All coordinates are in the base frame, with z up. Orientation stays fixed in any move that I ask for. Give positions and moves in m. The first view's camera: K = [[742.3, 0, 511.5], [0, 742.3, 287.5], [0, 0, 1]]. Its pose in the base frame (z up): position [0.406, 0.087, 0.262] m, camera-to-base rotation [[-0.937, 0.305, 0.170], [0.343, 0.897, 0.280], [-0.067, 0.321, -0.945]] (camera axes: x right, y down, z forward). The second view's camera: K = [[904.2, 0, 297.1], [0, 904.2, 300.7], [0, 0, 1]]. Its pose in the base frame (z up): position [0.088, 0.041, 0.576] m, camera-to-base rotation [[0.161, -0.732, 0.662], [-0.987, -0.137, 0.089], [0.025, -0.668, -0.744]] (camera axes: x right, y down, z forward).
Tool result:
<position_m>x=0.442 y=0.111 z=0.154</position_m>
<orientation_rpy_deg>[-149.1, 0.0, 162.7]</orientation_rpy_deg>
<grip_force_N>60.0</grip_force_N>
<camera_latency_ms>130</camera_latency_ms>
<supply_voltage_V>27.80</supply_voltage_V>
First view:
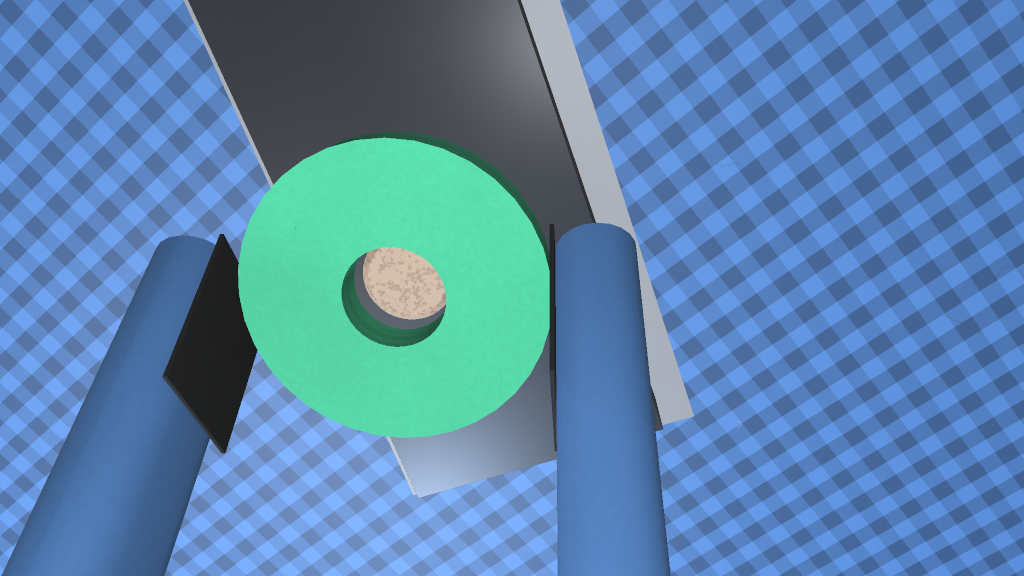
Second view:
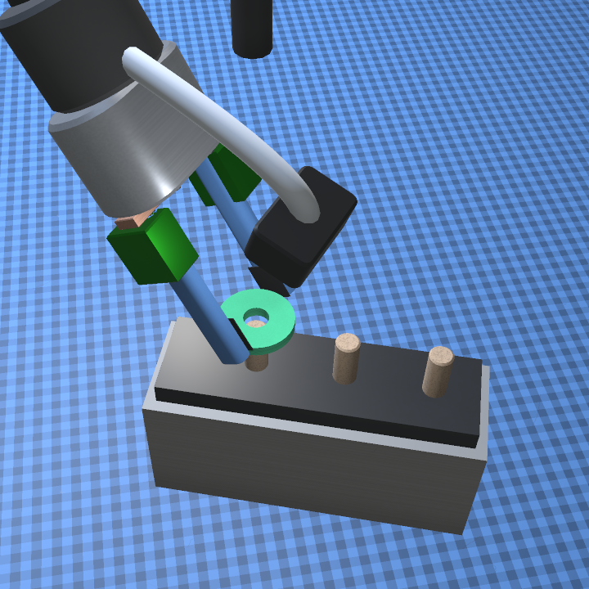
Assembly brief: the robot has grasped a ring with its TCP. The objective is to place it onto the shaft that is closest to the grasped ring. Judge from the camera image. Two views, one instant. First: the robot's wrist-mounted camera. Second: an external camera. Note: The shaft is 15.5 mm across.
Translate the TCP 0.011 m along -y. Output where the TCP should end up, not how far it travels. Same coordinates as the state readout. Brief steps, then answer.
Now at x=0.442 y=0.111 z=0.154
Move by x=0.000 y=-0.011 z=0.000
x: 0.442 + 0.000 = 0.442
y: 0.111 - 0.011 = 0.100
z: 0.154 + 0.000 = 0.154
=> x=0.442 y=0.100 z=0.154

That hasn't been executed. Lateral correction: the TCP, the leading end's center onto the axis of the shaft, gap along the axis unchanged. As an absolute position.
x=0.442 y=0.111 z=0.154
